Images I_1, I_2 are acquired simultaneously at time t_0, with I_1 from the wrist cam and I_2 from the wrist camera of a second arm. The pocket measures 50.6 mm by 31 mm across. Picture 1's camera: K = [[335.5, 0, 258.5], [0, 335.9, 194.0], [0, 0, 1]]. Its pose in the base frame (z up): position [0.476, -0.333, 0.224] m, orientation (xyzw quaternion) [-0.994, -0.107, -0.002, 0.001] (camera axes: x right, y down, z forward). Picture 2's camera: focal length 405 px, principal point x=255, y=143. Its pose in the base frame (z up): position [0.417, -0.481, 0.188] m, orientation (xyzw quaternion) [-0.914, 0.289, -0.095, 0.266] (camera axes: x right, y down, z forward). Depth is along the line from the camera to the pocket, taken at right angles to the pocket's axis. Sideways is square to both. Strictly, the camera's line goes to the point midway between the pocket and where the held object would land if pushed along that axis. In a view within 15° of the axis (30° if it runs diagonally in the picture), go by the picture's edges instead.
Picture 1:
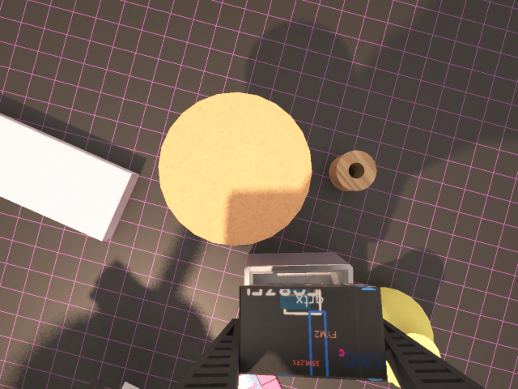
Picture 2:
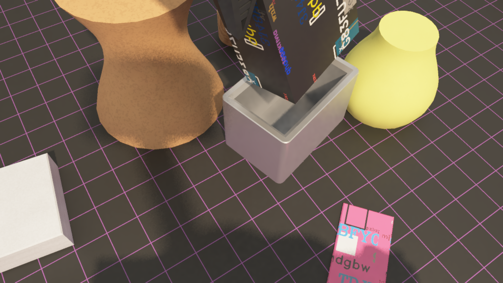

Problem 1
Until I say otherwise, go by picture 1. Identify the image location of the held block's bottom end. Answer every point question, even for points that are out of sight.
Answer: x=312, y=312
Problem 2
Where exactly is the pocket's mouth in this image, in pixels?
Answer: x=299, y=302
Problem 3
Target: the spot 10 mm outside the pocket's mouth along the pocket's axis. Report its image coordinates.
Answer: x=301, y=308
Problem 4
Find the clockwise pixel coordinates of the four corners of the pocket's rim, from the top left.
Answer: x=252, y=274, x=344, y=273, x=345, y=329, x=253, y=331
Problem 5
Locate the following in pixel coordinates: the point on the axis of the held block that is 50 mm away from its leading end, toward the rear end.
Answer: x=309, y=325
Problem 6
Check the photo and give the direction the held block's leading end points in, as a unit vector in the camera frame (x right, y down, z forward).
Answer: [0.17, 0.23, 0.96]
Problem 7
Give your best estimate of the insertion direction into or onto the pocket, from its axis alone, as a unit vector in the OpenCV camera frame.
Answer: [0.00, 0.00, 1.00]
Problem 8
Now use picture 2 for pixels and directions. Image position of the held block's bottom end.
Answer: x=303, y=58
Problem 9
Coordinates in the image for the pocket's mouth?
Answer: x=292, y=82
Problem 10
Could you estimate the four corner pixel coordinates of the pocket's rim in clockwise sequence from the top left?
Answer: x=233, y=96, x=299, y=41, x=348, y=70, x=284, y=132
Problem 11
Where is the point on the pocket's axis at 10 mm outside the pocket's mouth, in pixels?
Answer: x=294, y=68
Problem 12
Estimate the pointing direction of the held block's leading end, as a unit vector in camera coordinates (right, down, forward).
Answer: [0.27, 0.54, 0.79]
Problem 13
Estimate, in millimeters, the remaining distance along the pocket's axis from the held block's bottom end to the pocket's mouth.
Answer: 13.7 mm
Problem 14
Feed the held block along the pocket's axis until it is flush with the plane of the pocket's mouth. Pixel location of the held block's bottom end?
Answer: x=300, y=78
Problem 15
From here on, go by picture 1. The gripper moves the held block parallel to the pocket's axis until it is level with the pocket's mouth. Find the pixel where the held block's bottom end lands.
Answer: x=308, y=303
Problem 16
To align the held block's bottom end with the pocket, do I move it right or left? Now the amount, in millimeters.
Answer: left, 4.3 mm
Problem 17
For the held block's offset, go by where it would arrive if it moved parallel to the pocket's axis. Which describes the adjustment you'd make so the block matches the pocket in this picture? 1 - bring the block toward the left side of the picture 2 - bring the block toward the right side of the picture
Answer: 1
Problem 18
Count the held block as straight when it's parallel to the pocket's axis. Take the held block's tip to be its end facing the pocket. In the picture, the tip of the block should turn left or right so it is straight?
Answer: left
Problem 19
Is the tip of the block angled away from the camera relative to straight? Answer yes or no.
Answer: yes
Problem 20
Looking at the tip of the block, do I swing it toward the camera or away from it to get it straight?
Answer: Toward
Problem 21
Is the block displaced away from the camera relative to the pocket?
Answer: Yes
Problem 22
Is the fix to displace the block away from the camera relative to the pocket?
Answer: No
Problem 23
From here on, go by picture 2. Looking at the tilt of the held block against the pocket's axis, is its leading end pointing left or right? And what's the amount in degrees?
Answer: right, 17°
